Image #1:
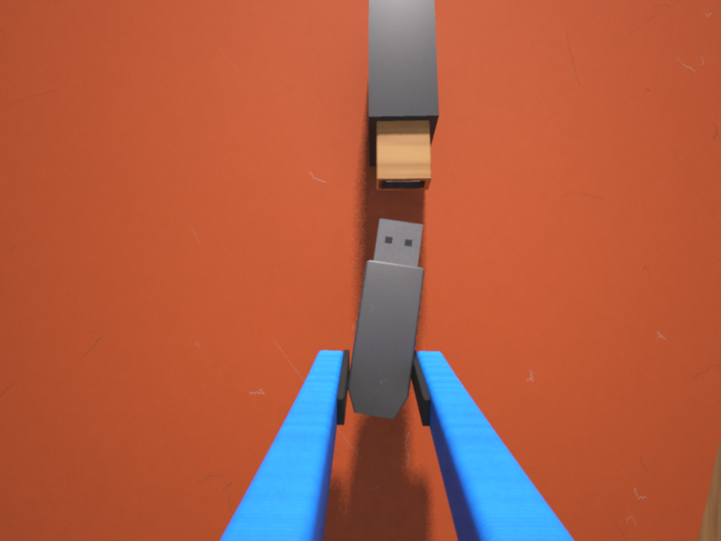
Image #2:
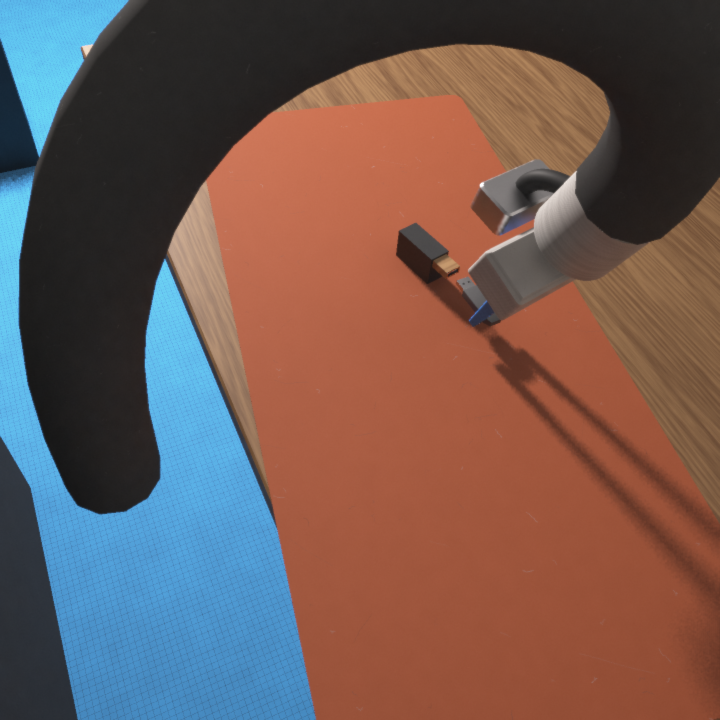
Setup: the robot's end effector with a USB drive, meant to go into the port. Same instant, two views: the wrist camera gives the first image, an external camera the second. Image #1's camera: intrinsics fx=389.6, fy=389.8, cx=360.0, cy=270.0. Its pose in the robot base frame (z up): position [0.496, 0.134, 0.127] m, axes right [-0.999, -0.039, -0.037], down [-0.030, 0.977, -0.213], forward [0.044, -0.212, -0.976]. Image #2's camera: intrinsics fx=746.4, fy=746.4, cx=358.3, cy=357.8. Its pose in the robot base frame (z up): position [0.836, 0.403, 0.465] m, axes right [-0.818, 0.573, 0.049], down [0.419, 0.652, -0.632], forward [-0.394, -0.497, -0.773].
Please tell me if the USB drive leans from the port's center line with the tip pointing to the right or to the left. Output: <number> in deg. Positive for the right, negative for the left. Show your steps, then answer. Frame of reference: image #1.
Tip at [400, 223]
50 mm back along its center line: [374, 411]
If it were straight, that would be at [403, 415]
The difference has a component of 29.3 px to the left
At about 3.99 px/mm, that's 29.3 / 3.99 = 7.3 mm
Its rear end leans asin(7.3 / 50) = 8° that way, so its tip points to the right
=> +8

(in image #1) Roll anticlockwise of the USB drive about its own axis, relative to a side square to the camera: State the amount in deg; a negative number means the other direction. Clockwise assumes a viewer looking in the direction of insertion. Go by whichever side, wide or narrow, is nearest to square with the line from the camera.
-3

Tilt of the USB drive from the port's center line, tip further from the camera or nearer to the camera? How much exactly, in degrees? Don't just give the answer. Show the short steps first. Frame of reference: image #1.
If it were straight, the USB drive would be seen about 71° from end-on
It's seen about 74° from end-on
Its rear end leans 74 - 71 = 3° further from the camera, so its tip points nearer to the camera
=> 3 degrees nearer

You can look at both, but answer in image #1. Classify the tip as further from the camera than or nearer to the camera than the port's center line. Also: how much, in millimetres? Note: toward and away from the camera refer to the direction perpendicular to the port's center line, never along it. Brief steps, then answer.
Image #1: tip at [400, 223], port at [403, 184]
Image #2: tip at [461, 280], port at [452, 272]
Let g be the gap along the axis, d the offset away from image #1's camera, and s the offset to the right in image #1
s ≈ -0.9 mm
In image #1 it looks 10.4 mm out along the axis: 0.91 g + 0.42 d = 10.4
In image #2 it looks -0.3 mm across the axis (down is positive): 0.57 d - 0.82 s = -0.3
Solving: g = 12.3 mm, d = -1.8 mm
=> 1.8 mm nearer

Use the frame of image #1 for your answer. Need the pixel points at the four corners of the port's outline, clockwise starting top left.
[381, 180], [425, 180], [423, 187], [381, 188]

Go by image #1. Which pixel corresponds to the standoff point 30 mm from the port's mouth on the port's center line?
[404, 288]

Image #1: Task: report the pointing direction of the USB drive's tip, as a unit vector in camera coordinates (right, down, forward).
[0.15, -0.98, 0.15]

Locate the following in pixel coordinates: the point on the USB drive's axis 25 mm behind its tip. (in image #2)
[478, 300]

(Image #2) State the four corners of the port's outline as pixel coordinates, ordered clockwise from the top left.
[447, 273], [458, 267], [457, 271], [447, 277]

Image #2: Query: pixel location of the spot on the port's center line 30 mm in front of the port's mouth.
[476, 293]

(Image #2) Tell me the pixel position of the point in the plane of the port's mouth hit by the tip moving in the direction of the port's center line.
[452, 271]

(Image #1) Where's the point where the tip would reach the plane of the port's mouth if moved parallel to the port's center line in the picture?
[400, 181]

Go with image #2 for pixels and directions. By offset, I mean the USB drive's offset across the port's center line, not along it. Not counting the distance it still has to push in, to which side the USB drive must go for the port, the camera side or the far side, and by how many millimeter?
To the far side, 1.9 mm.
